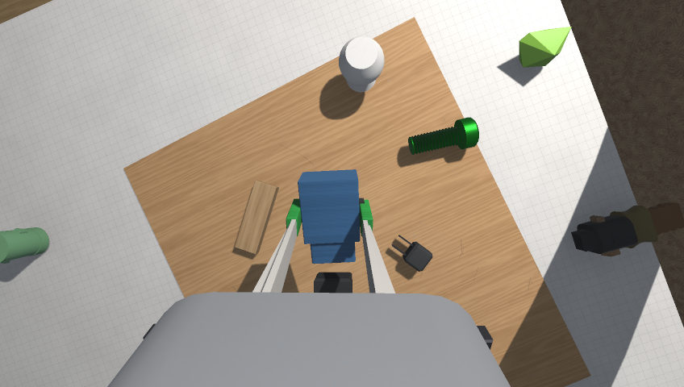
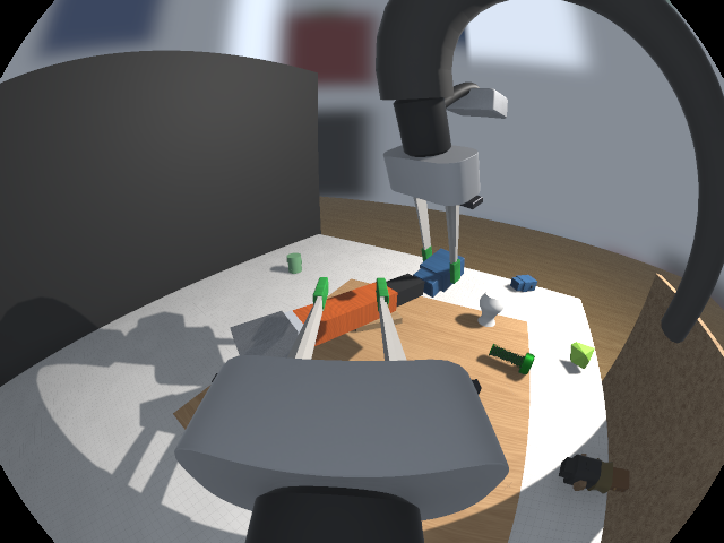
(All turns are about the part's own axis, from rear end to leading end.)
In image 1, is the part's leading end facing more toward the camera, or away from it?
Away
